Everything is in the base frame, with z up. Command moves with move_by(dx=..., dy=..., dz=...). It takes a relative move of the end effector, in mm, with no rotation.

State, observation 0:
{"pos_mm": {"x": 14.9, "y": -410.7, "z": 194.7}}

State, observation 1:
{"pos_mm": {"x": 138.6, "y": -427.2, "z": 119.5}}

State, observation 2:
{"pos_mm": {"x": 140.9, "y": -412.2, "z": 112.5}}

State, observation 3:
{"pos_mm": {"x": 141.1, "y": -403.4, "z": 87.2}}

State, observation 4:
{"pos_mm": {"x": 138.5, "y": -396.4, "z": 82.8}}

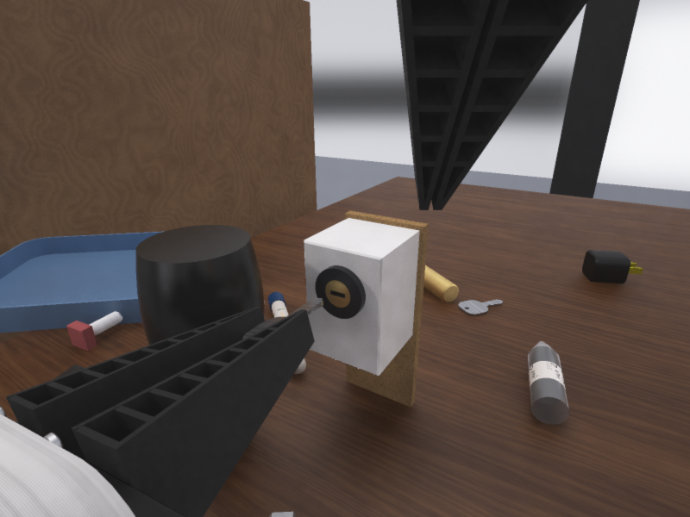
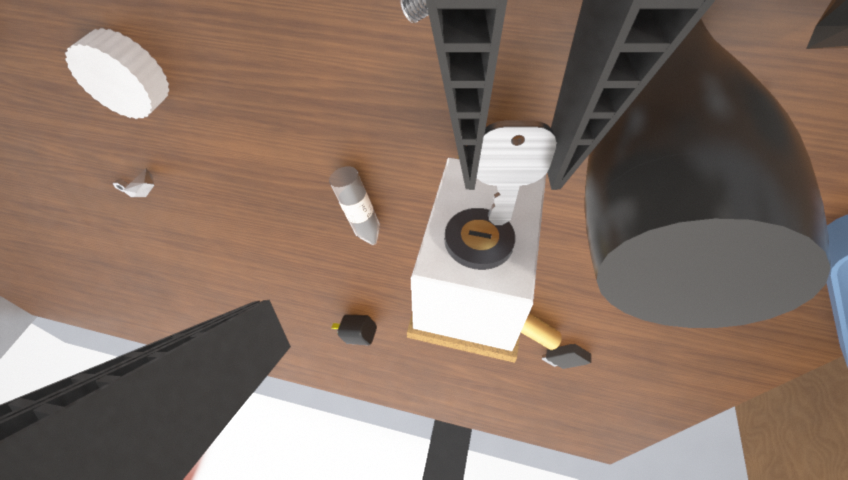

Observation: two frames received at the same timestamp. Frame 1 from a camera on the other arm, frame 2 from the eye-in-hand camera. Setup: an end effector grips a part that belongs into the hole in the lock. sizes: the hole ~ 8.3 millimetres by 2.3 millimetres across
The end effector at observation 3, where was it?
{"x": 141.1, "y": -403.4, "z": 87.2}
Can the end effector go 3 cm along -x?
move_by(dx=-30.0, dy=0.0, dz=0.0)
